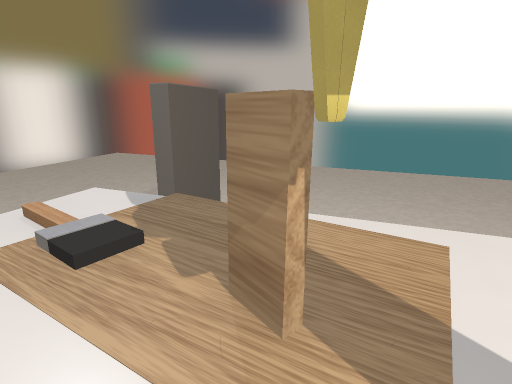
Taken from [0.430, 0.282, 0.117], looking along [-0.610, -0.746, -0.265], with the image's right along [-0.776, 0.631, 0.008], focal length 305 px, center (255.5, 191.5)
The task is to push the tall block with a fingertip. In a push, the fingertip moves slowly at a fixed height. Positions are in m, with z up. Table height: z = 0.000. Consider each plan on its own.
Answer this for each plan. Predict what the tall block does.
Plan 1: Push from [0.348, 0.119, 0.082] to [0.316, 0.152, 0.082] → It starts to tip over.
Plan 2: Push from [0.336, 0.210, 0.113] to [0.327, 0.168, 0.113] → It starts to tip over.
